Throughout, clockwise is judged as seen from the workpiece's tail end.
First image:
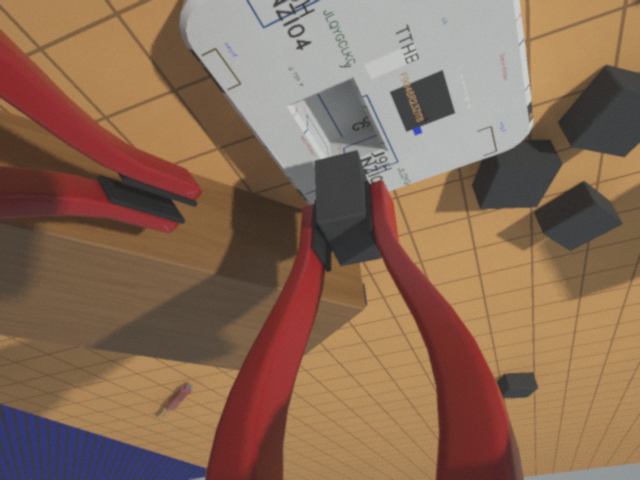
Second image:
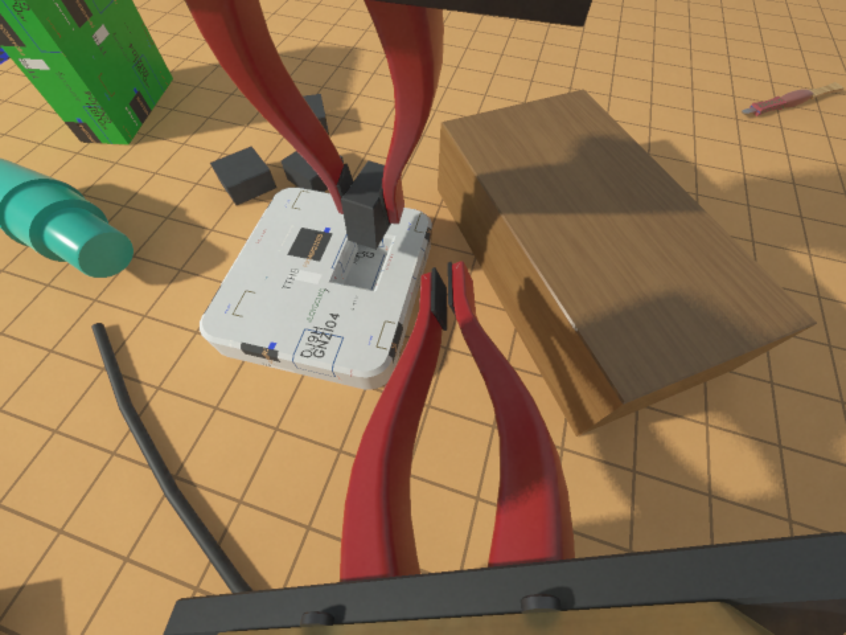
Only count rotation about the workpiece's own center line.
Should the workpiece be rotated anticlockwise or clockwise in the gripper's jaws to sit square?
Anticlockwise
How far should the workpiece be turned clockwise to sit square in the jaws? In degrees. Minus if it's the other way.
-7.7
